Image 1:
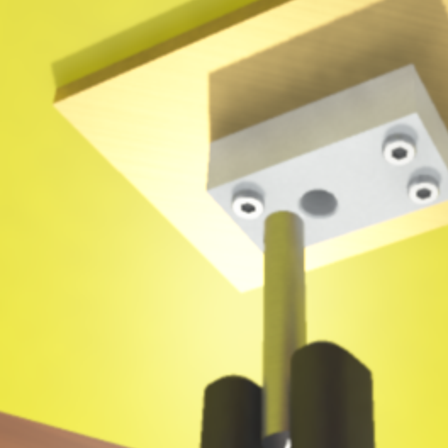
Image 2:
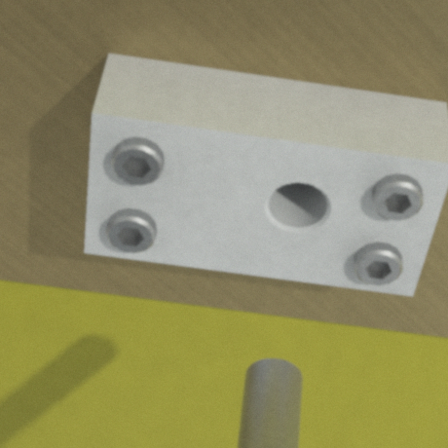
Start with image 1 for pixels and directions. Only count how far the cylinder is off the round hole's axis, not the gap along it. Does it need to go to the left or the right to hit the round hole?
right

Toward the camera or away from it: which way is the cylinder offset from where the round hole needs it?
Toward

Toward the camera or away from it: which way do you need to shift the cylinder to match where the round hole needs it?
Away
